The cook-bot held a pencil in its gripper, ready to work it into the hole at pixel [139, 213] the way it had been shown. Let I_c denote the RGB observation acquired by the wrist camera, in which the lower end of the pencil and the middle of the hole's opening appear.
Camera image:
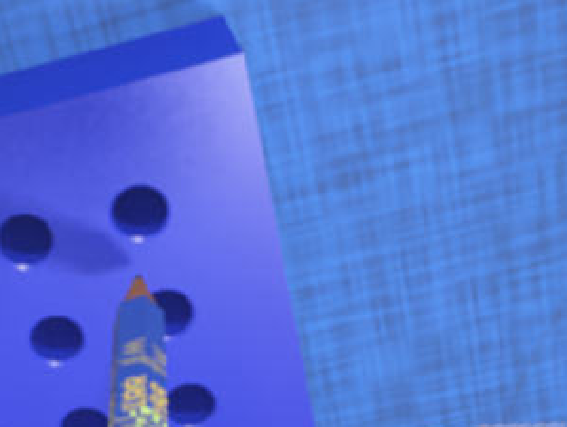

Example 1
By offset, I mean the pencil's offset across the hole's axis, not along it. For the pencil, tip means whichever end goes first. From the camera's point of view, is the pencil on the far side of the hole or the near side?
The far side

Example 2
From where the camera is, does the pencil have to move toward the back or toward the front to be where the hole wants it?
front

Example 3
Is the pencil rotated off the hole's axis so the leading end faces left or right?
right

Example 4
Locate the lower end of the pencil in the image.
(138, 275)

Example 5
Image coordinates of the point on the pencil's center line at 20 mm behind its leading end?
(138, 341)

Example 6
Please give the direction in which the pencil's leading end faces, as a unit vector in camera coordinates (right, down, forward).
[0.05, -0.49, 0.87]

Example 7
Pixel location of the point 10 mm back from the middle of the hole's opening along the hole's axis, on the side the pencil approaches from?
(143, 240)

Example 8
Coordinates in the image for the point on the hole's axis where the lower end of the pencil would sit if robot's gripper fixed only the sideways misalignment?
(141, 223)

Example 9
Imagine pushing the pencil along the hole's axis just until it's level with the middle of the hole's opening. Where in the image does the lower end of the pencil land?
(137, 265)
